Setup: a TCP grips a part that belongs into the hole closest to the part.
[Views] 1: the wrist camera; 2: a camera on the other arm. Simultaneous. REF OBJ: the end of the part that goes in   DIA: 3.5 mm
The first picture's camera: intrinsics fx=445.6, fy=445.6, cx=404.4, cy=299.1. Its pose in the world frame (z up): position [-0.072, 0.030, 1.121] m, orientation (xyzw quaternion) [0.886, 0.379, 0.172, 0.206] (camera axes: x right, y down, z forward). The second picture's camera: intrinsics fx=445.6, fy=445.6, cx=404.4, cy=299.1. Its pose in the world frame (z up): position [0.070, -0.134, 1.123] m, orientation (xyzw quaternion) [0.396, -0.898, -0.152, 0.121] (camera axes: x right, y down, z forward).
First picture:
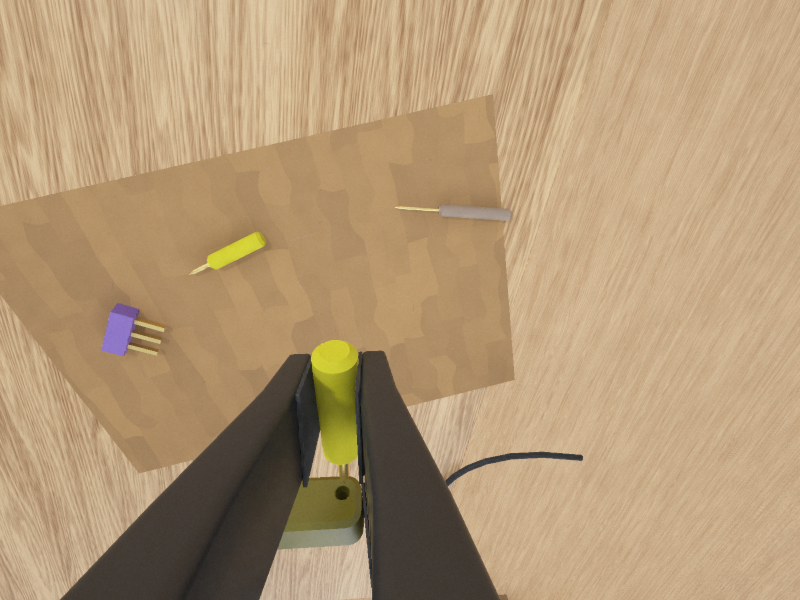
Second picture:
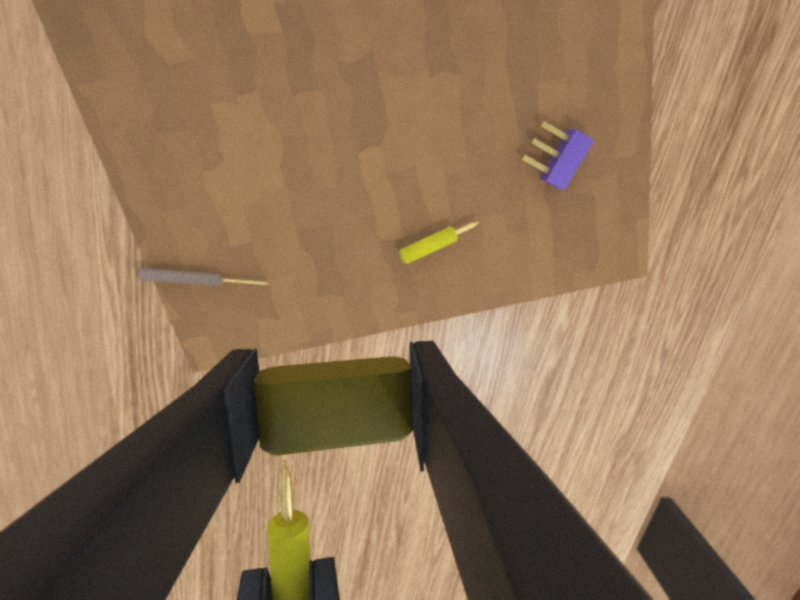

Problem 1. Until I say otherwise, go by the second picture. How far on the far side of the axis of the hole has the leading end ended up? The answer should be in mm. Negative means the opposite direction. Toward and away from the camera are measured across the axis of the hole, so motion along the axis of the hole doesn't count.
0.7

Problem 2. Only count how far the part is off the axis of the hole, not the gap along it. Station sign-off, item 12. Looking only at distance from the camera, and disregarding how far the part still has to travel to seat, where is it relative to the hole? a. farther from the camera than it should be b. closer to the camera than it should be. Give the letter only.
a

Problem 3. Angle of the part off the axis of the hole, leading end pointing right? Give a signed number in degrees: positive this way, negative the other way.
1

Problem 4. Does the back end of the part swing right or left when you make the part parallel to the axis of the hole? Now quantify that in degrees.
Right, 1 degree

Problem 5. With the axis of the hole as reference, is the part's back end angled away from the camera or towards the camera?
Away
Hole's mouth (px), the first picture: [342, 492]
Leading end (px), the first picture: [345, 482]
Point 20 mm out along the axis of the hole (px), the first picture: [337, 466]
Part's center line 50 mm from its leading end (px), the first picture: [336, 382]
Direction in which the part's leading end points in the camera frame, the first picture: [-0.04, 0.78, 0.62]
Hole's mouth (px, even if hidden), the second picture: [287, 439]
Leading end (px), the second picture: [284, 460]
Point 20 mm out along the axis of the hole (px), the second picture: [292, 507]
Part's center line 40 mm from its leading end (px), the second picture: [291, 580]
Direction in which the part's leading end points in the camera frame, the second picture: [0.01, -0.97, -0.23]
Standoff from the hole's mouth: 6.1 mm
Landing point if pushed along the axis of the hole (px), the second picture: [282, 439]
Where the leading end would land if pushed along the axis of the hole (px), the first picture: [346, 490]
